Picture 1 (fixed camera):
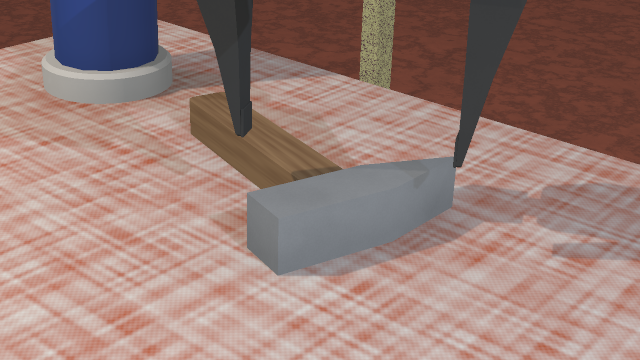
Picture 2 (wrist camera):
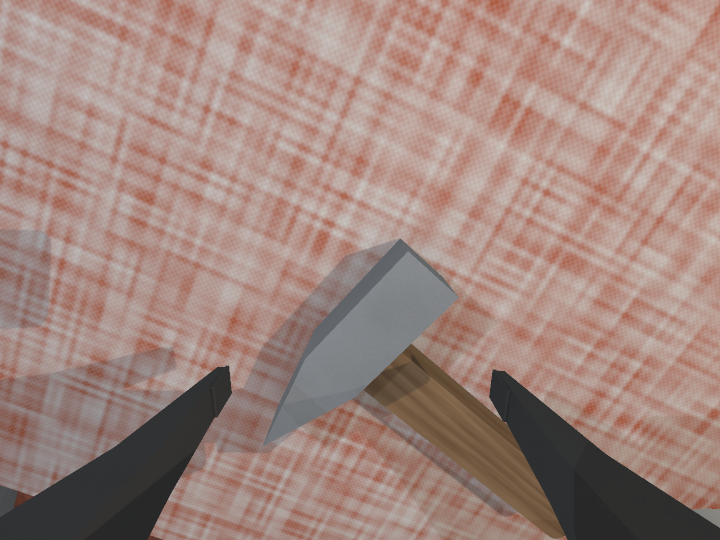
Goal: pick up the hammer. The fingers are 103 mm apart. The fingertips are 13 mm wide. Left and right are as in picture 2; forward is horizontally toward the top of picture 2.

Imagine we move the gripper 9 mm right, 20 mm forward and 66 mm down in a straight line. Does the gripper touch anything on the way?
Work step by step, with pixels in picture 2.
Path of the gripper's tip: [360, 381] to [376, 282]
Height above the table: 48 mm to -18 mm
After 52 mm, a finger hits the table at [474, 292].
Answer: Yes
